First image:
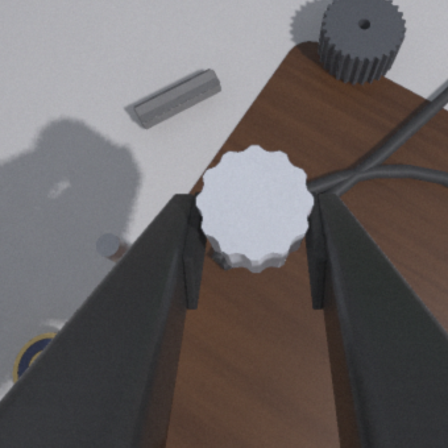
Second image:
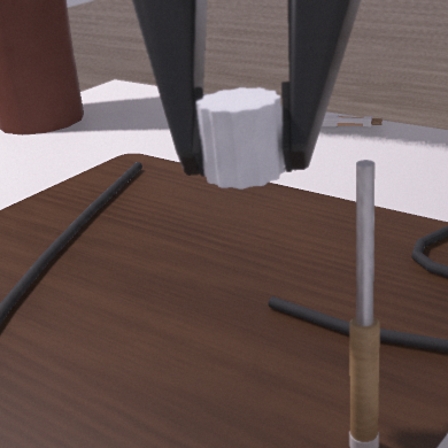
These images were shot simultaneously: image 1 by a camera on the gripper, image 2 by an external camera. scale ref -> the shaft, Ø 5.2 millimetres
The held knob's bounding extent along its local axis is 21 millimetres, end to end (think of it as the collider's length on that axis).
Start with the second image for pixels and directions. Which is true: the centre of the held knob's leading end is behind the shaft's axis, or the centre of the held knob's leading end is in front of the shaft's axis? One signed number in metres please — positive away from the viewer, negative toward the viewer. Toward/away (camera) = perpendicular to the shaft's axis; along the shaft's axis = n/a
-0.0038

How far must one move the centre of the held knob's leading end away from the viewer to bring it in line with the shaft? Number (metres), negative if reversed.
0.0038

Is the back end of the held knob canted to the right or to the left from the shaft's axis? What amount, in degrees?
Left, 1°
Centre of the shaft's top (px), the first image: (107, 244)
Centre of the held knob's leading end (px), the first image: (256, 222)
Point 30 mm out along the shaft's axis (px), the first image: (57, 213)
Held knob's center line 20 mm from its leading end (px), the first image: (254, 201)
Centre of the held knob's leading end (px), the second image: (244, 173)
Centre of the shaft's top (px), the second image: (365, 163)
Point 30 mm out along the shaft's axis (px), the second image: (365, 53)
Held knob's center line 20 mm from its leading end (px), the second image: (238, 101)
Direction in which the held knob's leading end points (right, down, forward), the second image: [0.09, 0.87, 0.48]
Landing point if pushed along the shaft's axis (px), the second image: (244, 174)
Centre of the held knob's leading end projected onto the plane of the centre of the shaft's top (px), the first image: (256, 223)

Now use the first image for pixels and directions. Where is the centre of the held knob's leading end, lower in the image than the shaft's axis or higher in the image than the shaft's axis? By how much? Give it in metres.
Higher, 0.0048 m

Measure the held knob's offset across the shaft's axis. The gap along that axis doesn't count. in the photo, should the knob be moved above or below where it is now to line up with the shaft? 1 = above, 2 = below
2
